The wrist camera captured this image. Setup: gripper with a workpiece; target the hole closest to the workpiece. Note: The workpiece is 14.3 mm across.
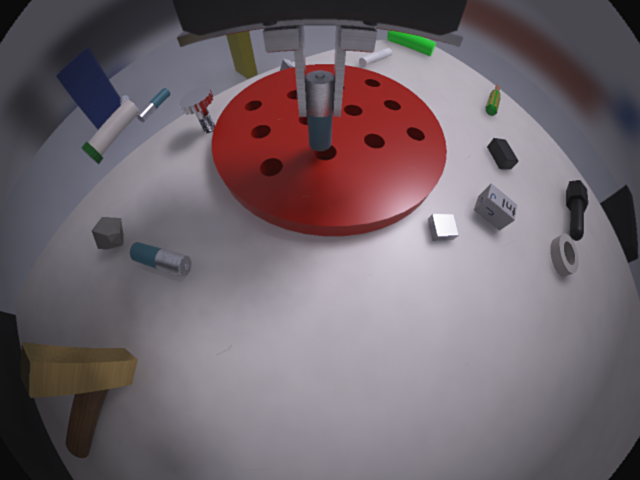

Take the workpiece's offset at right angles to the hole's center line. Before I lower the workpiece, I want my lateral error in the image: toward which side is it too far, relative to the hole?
The left.
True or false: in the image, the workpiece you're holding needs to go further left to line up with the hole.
False
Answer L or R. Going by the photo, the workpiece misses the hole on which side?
L
